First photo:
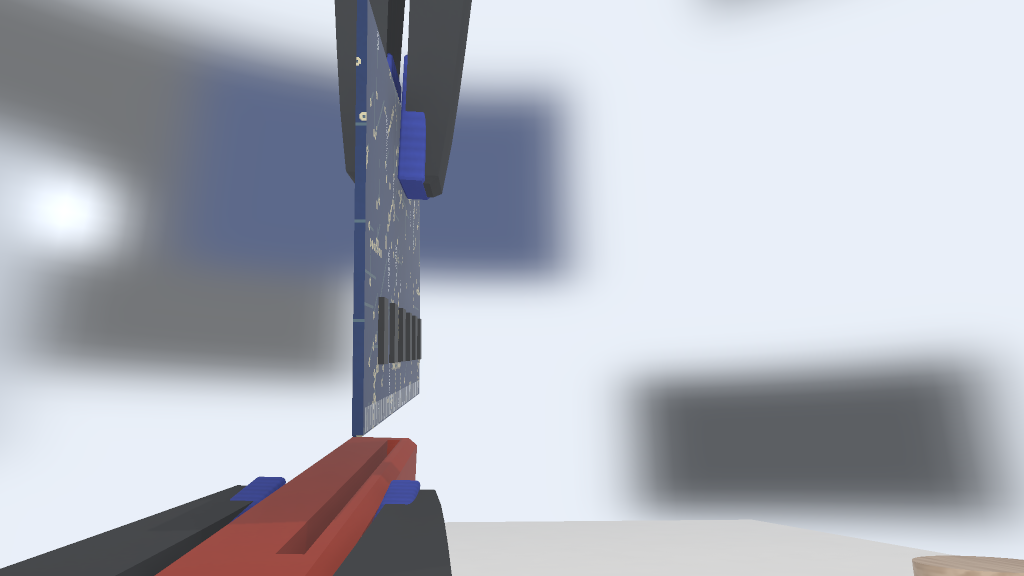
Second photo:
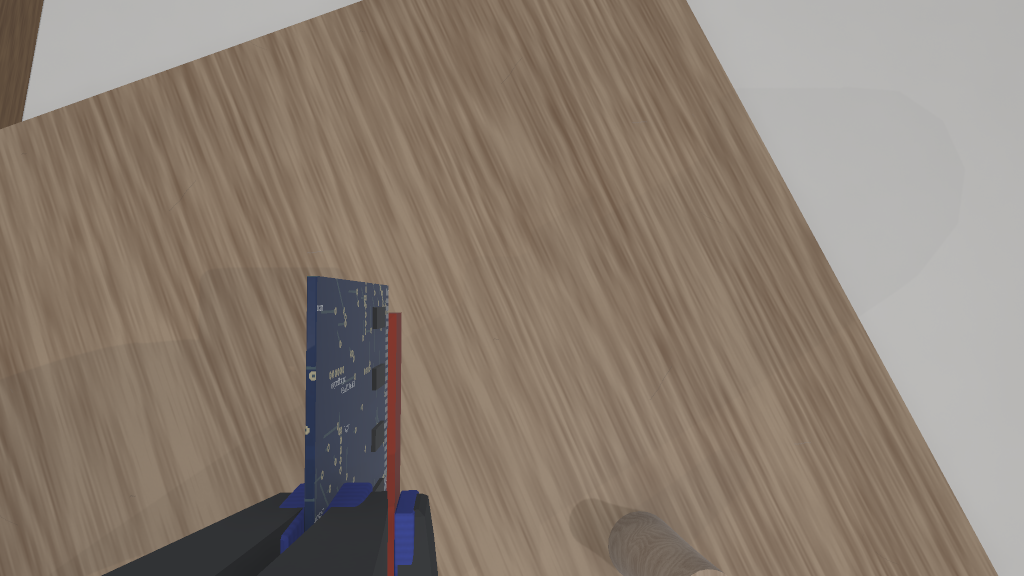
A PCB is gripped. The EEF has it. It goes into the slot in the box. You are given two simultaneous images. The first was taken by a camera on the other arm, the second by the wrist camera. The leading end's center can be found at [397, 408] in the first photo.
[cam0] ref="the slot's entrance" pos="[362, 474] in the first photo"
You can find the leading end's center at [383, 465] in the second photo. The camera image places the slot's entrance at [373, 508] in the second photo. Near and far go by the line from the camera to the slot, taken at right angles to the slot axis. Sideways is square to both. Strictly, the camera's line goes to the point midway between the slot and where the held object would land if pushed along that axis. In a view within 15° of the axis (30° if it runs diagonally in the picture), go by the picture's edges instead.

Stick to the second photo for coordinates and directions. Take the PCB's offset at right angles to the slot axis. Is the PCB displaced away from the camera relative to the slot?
No
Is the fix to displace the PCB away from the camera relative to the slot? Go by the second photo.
Yes
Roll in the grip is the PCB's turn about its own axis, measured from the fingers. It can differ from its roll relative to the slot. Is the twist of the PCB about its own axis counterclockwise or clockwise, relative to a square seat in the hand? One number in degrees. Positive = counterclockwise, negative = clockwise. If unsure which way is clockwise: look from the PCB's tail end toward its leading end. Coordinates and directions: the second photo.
0
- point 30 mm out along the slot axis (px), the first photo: [371, 317]
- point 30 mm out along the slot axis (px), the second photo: [354, 551]
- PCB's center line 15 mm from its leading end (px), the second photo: [372, 481]
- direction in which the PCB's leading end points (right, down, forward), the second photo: [-0.02, 0.02, 1.00]
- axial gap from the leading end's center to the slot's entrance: 11.3 mm
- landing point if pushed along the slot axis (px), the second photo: [389, 454]
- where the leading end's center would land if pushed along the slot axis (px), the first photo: [394, 461]
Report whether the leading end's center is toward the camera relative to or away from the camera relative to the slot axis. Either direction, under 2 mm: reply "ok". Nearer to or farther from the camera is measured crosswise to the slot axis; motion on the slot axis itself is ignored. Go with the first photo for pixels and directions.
away
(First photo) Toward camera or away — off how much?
14.3 mm away from the camera.
